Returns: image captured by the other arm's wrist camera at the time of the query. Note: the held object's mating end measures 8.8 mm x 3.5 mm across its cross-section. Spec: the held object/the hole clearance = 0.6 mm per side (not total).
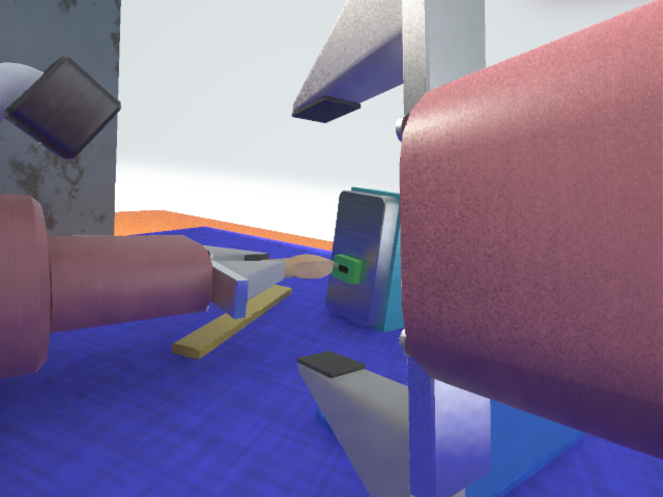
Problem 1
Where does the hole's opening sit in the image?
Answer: (343, 269)

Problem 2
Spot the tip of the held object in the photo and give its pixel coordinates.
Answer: (334, 264)

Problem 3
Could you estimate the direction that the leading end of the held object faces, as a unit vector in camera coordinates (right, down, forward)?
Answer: [0.75, -0.02, 0.66]

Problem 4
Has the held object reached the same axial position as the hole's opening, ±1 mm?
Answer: no

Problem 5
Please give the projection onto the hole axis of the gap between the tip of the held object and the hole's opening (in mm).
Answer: 9

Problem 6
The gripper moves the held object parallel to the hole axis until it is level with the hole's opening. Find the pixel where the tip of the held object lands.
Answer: (343, 263)

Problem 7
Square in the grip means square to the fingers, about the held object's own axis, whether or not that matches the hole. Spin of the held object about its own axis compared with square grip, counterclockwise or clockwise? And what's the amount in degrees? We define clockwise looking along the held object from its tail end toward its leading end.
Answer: Can't tell exactly from this view: probably between 22° clockwise and 6° counterclockwise. A closer look or another angle would help.

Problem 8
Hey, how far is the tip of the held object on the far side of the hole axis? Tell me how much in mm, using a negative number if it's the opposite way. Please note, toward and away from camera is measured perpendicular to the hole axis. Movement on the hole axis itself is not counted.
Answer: -1

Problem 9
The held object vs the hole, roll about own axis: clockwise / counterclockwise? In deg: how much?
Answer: Unclear from this view: probably between 16° clockwise and 12° counterclockwise. I'd look again from closer, or from another side.

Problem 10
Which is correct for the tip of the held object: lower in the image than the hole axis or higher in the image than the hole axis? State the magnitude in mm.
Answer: 4 mm higher

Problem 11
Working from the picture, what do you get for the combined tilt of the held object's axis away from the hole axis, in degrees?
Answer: 0
